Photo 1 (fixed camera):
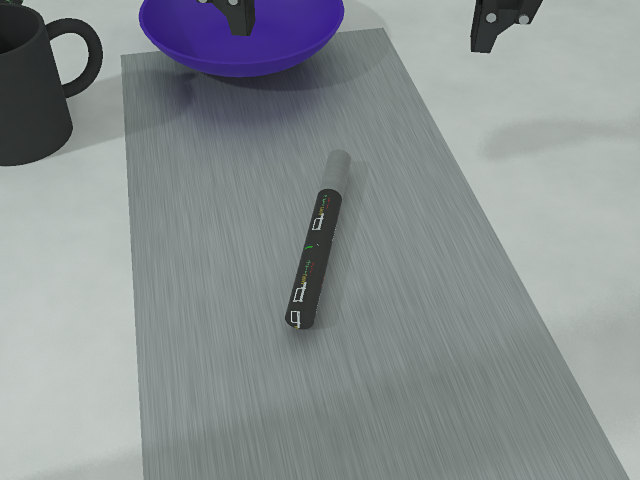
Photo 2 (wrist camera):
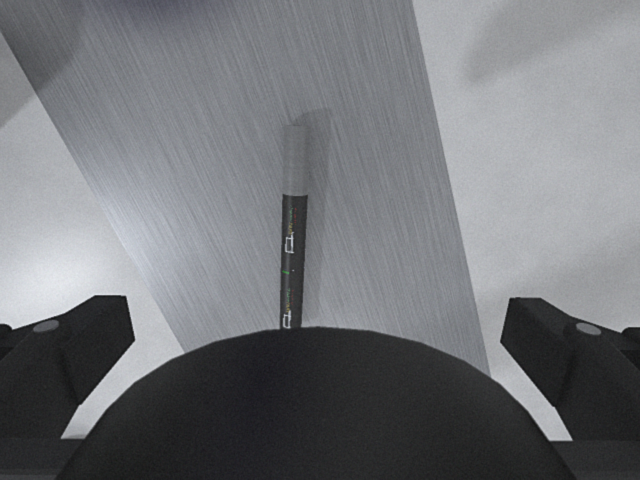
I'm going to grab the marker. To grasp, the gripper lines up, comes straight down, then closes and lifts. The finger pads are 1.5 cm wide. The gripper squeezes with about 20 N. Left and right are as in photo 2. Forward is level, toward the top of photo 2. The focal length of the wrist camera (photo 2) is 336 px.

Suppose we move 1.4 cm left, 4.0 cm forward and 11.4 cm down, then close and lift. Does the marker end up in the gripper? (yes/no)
no
